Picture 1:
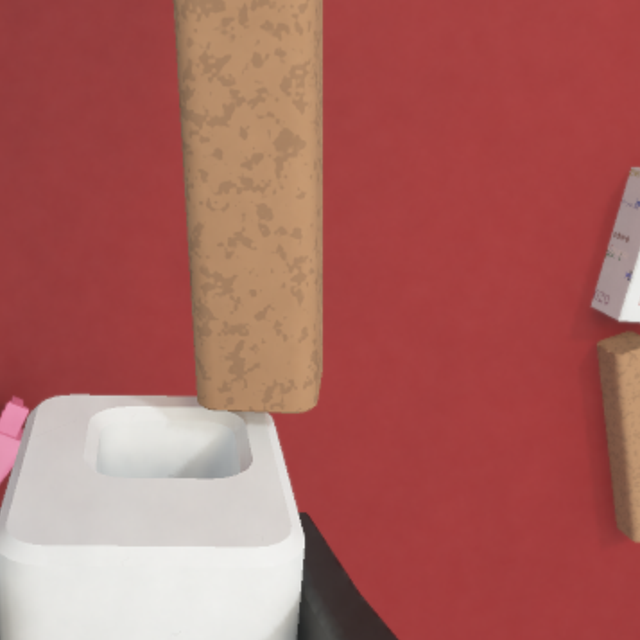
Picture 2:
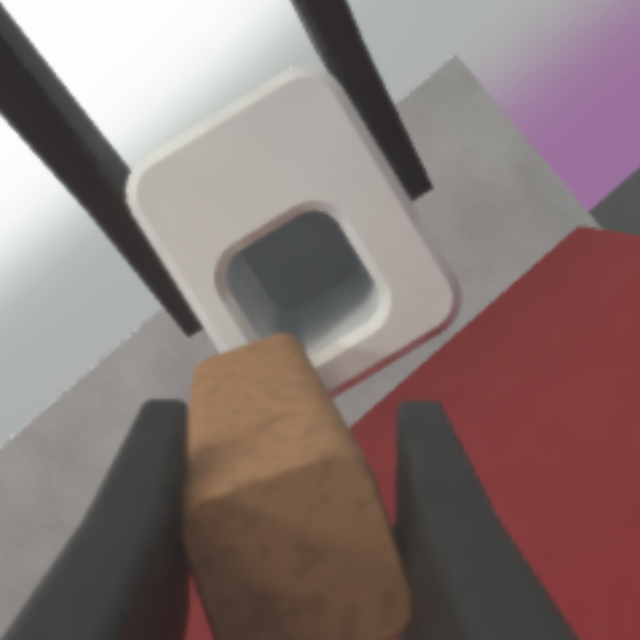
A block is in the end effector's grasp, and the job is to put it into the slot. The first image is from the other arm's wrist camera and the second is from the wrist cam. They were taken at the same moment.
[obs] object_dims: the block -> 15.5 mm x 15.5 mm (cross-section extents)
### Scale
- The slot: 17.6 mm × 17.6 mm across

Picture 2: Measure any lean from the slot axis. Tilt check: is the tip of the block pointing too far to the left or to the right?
left

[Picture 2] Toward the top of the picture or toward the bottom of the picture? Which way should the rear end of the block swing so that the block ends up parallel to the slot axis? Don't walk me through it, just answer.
Down

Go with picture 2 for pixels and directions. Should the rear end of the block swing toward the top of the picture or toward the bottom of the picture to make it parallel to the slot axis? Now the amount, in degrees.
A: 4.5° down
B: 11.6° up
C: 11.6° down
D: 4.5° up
A

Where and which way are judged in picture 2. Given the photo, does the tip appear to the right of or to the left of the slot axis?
Left

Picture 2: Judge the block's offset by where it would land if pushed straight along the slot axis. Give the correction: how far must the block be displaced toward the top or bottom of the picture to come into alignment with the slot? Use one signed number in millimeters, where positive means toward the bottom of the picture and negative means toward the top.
-14.5 mm

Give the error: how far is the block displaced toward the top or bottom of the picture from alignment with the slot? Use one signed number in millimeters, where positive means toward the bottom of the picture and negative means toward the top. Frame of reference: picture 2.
+14.5 mm

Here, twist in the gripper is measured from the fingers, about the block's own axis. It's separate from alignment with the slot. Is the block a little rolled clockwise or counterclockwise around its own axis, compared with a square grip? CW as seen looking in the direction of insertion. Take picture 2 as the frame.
Counterclockwise

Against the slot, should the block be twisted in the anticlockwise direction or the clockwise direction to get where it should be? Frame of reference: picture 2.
anticlockwise

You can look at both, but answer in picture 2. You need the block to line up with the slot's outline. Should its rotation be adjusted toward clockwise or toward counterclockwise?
It should be adjusted toward counterclockwise.
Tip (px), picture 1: x=261, y=387
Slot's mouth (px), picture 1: x=167, y=439
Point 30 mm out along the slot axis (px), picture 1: x=172, y=200
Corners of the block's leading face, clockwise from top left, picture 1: x=213, y=362, x=323, y=365, x=315, y=415, x=193, y=411
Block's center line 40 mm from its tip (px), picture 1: x=252, y=73
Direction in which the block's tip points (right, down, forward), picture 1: [0.07, 0.90, 0.42]
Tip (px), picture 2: x=260, y=399
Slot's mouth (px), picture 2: x=302, y=288
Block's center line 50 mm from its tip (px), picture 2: x=276, y=473
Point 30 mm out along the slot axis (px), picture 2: x=305, y=328
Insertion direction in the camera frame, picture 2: [-0.03, -0.10, 0.99]
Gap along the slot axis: 3.4 mm
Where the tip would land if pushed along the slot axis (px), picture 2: x=260, y=394
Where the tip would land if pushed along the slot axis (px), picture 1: x=259, y=410

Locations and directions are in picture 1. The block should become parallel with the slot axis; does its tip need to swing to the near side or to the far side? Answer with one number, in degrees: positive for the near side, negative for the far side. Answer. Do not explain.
2.7

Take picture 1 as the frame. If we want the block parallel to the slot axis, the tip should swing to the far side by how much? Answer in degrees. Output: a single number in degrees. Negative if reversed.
-2.7
